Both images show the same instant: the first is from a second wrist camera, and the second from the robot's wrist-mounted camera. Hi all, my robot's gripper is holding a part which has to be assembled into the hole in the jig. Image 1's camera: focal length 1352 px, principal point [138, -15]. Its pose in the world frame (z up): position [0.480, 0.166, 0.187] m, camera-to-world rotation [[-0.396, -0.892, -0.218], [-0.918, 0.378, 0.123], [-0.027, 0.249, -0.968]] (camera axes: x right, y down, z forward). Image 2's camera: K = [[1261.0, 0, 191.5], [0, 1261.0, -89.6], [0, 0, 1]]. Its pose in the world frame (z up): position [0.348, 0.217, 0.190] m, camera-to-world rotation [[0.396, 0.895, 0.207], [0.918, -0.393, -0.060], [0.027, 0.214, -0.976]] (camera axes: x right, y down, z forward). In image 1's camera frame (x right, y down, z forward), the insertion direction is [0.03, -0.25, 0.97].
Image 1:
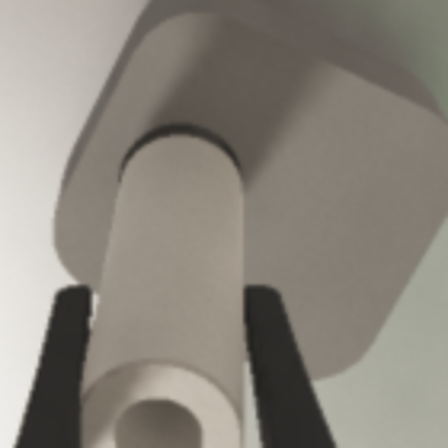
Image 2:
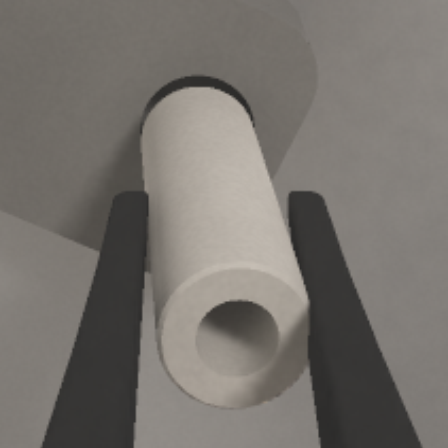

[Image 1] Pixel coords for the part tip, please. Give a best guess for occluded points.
[181, 192]

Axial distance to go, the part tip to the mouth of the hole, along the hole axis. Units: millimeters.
4.0 mm

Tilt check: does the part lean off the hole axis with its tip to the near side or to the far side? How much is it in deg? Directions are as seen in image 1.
Near side, 1°

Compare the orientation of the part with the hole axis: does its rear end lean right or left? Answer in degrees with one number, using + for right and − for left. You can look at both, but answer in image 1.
-2

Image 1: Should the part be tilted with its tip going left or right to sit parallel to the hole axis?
Left

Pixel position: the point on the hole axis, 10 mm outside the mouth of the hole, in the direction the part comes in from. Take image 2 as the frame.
[199, 157]

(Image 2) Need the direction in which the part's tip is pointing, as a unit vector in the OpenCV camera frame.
[-0.07, -0.19, 0.98]

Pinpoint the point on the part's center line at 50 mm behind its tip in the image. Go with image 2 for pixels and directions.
[233, 317]

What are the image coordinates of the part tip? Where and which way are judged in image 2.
[197, 140]

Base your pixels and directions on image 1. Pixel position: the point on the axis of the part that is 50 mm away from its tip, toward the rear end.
[161, 410]

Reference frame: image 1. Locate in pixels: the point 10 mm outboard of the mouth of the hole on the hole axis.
[180, 211]

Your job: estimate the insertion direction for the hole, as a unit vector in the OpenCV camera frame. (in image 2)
[-0.03, -0.21, 0.98]

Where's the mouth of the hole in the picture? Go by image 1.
[180, 181]

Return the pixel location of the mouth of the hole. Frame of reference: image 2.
[197, 129]

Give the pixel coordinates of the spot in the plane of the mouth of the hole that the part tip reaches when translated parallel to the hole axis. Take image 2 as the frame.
[196, 130]

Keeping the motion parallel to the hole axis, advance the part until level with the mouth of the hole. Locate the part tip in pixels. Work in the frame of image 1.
[180, 181]
